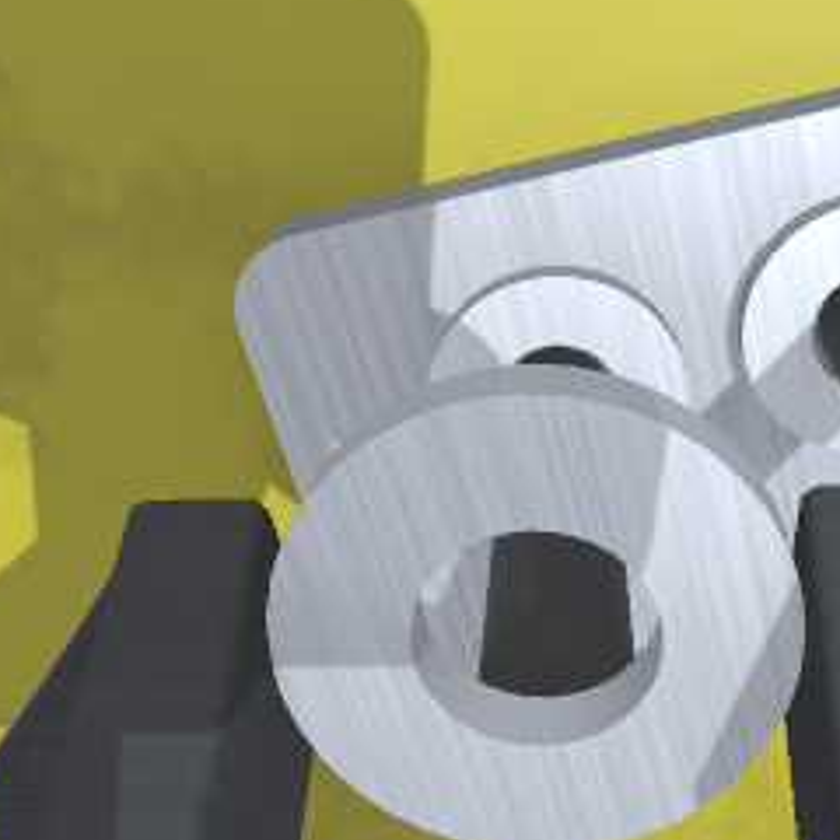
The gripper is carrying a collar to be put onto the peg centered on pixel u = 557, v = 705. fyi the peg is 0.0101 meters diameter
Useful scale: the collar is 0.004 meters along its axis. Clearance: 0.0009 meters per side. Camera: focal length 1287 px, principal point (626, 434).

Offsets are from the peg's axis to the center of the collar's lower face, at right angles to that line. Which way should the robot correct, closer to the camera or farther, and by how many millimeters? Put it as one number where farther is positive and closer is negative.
+14.1 mm
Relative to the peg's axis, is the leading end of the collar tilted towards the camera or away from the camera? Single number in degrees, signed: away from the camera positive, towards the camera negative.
0.0
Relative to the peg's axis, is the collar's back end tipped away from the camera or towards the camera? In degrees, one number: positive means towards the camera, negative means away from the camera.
0.0
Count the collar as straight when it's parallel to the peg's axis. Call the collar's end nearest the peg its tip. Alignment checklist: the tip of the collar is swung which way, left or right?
right
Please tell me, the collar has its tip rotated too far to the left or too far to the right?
Too far to the right.
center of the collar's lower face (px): (541, 598)
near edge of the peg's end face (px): (558, 664)
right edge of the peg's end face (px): (606, 705)
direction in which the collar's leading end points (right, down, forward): [-0.01, -0.40, 0.91]
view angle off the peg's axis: 35.8°
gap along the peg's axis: 10.5 mm
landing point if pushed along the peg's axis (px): (544, 503)
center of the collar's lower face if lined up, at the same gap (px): (556, 819)
